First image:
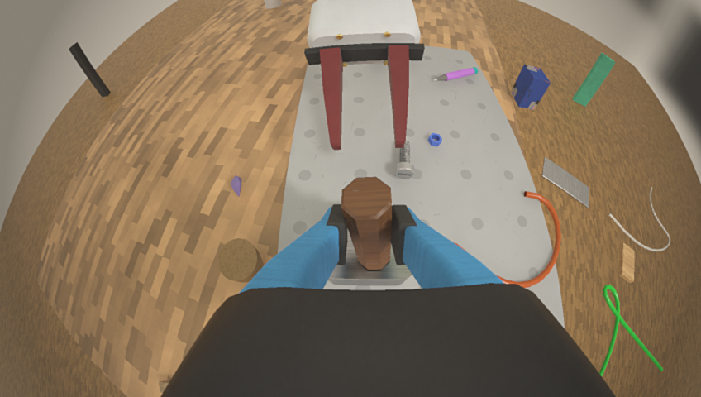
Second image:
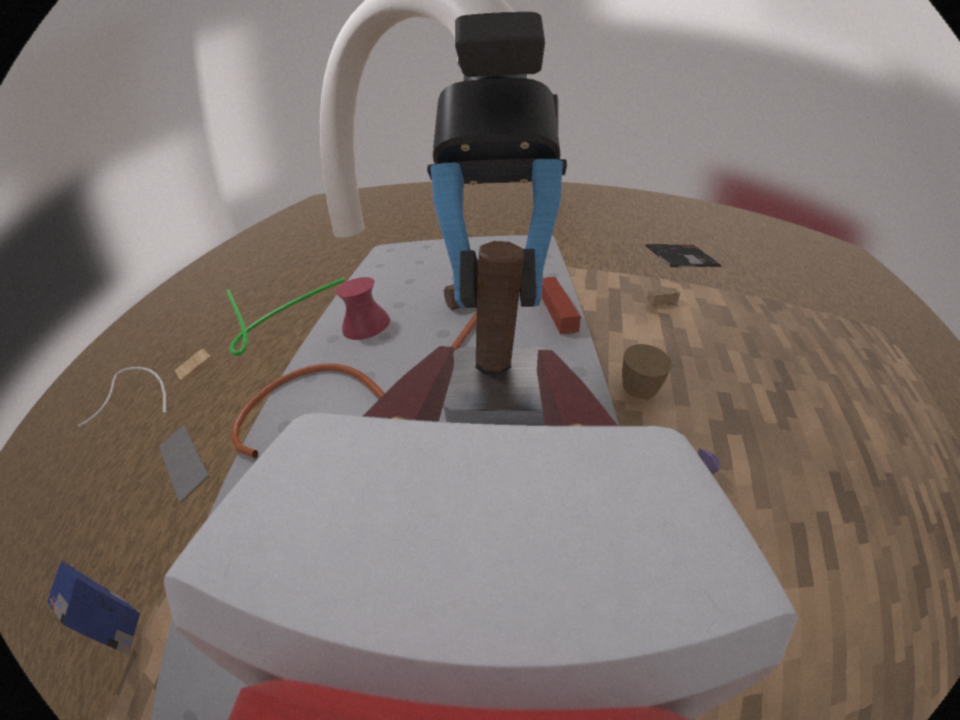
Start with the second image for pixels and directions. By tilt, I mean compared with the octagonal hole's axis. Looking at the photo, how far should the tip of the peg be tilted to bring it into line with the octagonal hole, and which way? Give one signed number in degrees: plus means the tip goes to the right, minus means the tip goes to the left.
6°

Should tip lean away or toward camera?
toward
